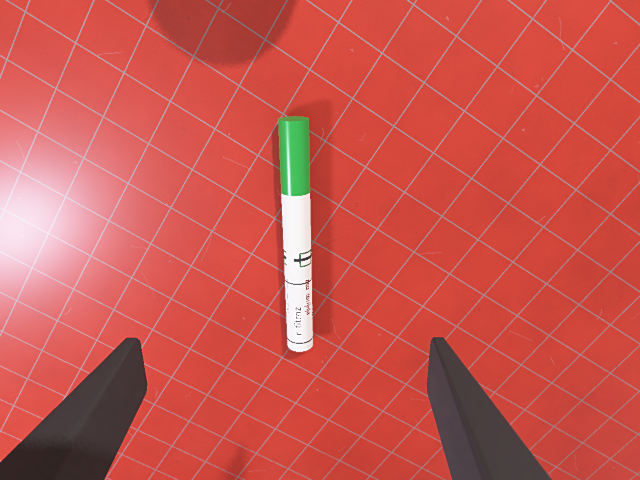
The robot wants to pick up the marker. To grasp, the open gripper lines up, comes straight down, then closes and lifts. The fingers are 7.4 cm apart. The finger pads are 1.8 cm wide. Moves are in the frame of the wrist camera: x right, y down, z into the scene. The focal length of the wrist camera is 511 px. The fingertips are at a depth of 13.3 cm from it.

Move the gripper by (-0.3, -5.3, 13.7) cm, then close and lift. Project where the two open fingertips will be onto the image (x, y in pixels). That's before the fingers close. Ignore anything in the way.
(227, 199) and (367, 199)

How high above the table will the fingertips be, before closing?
2.3 cm

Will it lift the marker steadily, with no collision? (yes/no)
no

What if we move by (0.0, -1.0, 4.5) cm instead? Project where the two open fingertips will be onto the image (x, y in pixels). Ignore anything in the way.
(188, 303) and (401, 303)

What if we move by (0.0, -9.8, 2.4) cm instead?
(170, 25) and (411, 23)

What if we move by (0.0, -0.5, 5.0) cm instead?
(192, 316) and (398, 315)

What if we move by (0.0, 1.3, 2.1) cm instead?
(168, 389) and (413, 389)

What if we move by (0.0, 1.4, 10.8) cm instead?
(222, 337) and (379, 337)

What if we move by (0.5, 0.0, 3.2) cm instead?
(193, 338) and (423, 338)
